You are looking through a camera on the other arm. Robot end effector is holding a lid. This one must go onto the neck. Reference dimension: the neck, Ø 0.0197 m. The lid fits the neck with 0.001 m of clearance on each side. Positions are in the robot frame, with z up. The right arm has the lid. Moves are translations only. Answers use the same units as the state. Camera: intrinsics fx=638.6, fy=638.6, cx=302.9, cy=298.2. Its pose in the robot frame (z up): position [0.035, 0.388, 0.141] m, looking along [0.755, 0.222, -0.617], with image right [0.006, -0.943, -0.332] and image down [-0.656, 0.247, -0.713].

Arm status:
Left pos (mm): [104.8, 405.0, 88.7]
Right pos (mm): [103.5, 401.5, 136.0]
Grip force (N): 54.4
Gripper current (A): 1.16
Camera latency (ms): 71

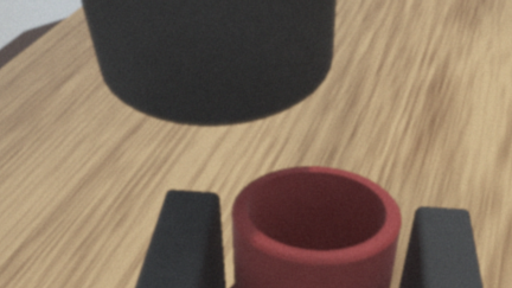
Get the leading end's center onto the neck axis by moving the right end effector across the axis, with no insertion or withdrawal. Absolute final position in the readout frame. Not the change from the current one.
[92.1, 390.4, 131.3]

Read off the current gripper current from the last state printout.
1.16 A
